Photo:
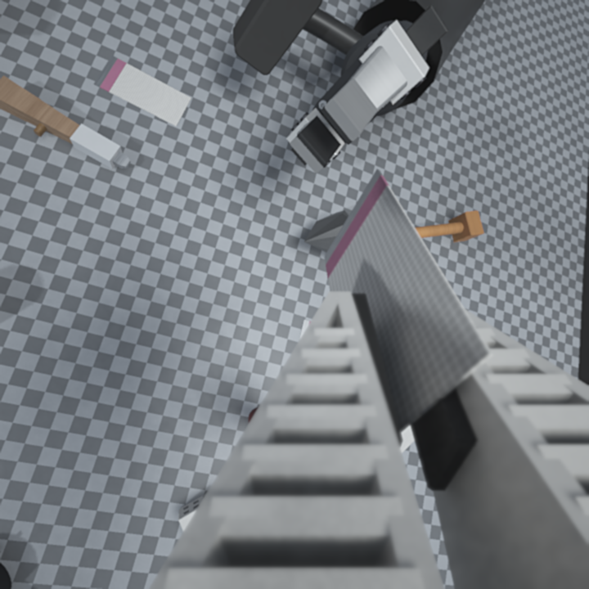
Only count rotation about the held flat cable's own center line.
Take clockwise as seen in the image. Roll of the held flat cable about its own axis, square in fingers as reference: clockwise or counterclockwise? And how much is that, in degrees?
25° clockwise

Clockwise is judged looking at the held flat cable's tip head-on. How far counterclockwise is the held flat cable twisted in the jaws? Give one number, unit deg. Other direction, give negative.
25
